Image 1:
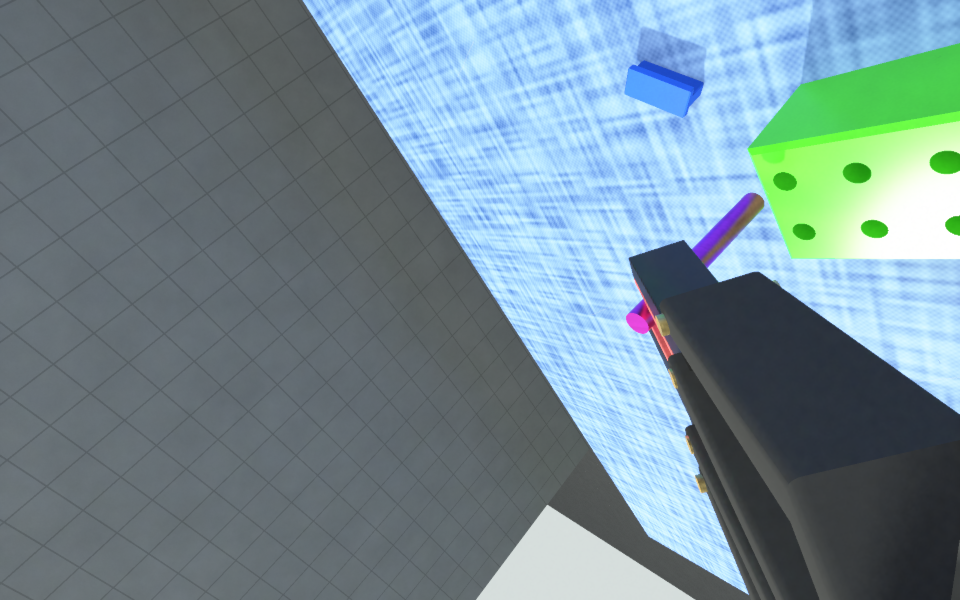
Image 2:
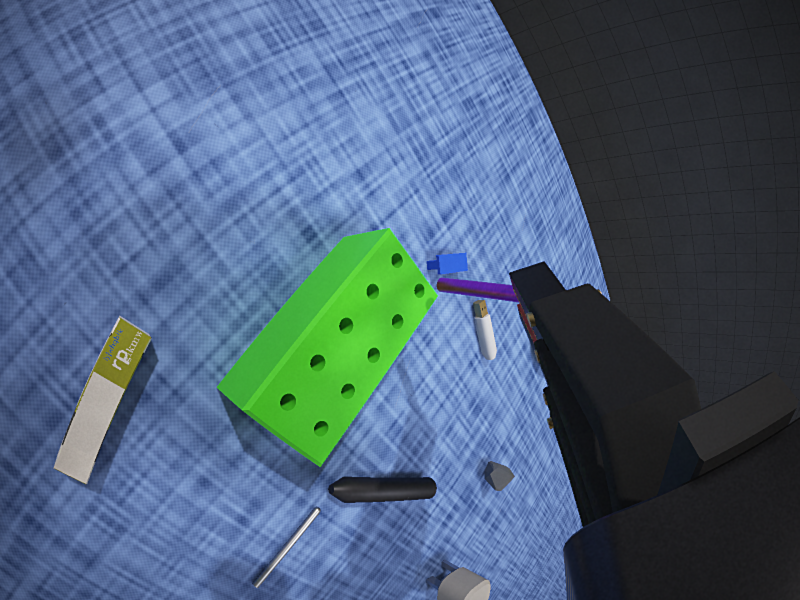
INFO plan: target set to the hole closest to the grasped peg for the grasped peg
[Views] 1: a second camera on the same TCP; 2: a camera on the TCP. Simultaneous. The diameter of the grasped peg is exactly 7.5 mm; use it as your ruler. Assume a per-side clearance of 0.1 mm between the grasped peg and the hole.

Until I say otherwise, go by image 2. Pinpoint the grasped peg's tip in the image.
[441, 284]
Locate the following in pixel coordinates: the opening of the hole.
[419, 290]
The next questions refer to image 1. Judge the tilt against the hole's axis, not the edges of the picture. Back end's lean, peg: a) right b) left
b
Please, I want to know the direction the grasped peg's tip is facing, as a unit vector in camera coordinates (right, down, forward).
[0.70, -0.57, 0.42]
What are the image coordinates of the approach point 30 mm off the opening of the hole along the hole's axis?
[743, 236]
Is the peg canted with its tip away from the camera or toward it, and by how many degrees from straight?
Tip away from the camera, 6°
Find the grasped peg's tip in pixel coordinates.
[753, 202]
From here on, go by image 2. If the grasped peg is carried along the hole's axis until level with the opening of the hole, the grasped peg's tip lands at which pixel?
[424, 284]
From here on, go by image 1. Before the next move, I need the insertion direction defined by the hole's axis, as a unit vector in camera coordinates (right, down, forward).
[0.65, -0.67, 0.36]
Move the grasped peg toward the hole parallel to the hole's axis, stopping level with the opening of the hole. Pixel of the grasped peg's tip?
[769, 181]
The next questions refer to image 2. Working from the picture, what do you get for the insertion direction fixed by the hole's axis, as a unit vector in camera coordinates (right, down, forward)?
[-0.65, -0.02, 0.76]
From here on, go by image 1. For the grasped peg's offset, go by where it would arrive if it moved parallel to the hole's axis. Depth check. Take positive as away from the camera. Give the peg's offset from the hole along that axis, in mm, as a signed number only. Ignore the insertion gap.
+3.2
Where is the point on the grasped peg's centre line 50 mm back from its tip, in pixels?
[673, 285]
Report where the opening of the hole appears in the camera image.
[784, 181]
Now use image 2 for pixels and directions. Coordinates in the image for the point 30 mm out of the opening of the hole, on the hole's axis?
[463, 290]
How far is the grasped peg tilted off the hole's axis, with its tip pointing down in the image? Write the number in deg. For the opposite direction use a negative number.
-6
